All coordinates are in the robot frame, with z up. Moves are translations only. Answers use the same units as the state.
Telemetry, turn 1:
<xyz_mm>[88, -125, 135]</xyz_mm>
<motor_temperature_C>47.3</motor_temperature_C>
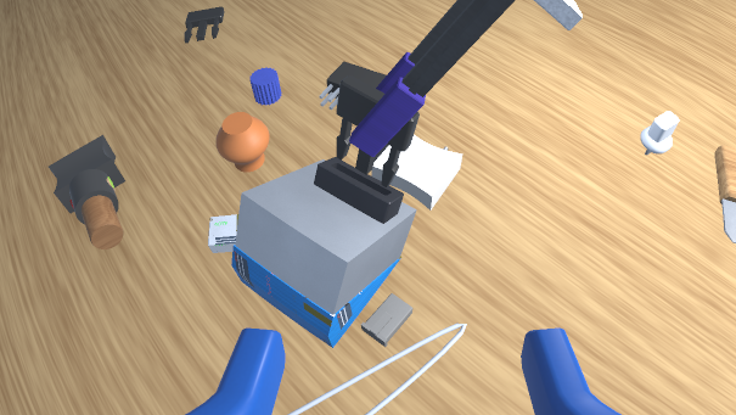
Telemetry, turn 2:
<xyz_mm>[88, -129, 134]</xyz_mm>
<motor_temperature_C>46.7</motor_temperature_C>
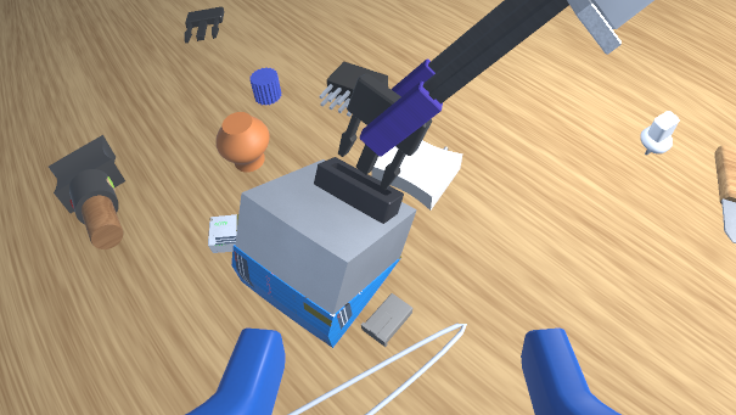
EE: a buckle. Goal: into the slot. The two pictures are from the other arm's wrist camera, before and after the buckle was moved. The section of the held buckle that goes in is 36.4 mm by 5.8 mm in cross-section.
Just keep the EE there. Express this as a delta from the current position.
[0, 0, 0]
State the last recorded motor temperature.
46.7 C
